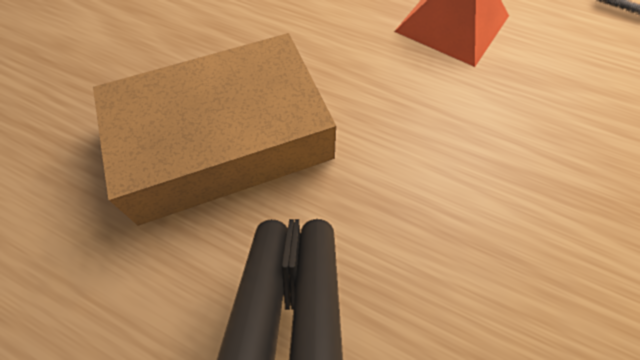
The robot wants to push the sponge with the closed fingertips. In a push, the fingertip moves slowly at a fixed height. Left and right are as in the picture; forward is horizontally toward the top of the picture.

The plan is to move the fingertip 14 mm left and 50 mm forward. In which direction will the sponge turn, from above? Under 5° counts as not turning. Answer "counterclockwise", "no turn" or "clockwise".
counterclockwise

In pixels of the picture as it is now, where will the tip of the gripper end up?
(265, 128)

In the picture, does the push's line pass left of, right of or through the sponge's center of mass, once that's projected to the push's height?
Right of it
